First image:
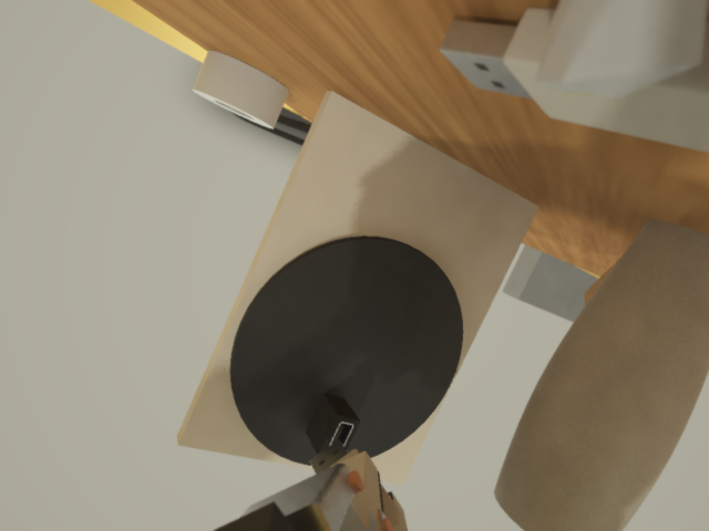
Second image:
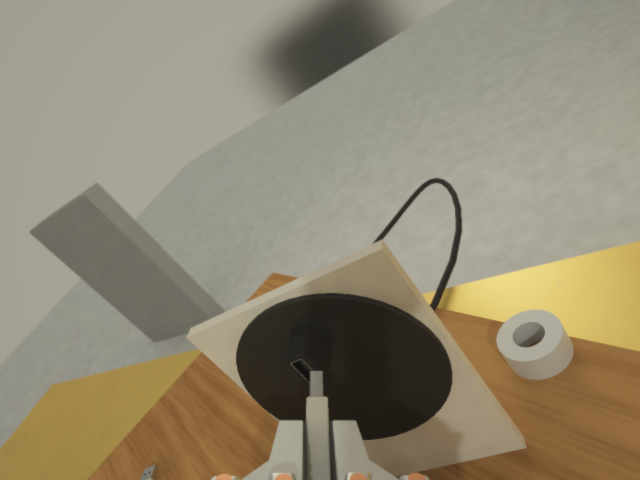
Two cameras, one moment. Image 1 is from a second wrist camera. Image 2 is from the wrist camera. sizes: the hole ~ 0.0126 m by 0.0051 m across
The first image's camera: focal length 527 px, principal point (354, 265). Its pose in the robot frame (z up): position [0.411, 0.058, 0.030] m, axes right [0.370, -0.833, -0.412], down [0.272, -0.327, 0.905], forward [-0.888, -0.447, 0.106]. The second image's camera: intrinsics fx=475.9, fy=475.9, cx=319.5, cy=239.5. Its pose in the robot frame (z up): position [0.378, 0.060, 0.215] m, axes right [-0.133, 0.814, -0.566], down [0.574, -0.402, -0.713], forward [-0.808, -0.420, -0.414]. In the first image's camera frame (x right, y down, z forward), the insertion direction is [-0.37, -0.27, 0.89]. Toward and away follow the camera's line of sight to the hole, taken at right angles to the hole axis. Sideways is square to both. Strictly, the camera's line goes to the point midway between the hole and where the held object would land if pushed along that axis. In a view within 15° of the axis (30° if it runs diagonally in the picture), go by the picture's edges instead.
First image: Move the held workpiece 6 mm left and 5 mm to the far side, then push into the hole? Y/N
No. That move goes the wrong way. Swing the held workpiece's tail end 9 degrees to the far side, pivoting on its tip. Turn it 37 degrees counterclockwise, as seen from its tail end. Shift the held workpiece 6 mm right and 5 mm to the far side. Then guide it straight in.
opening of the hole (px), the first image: (339, 439)
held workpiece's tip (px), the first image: (327, 454)
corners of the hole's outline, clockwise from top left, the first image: (341, 422), (353, 425), (338, 456), (326, 453)
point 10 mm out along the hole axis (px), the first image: (350, 456)
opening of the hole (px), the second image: (305, 371)
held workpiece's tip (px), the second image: (316, 381)
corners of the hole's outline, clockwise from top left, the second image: (290, 363), (301, 359), (320, 379), (309, 382)
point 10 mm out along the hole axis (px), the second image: (301, 393)
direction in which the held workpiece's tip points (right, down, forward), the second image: [-0.02, -0.60, 0.80]
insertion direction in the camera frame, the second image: [0.13, -0.57, 0.81]
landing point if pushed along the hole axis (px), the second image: (319, 362)
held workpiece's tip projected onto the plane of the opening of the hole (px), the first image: (319, 439)
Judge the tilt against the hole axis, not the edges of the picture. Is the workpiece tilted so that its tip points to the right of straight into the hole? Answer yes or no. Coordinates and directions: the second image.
no
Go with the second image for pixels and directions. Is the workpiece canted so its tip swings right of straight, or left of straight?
Left
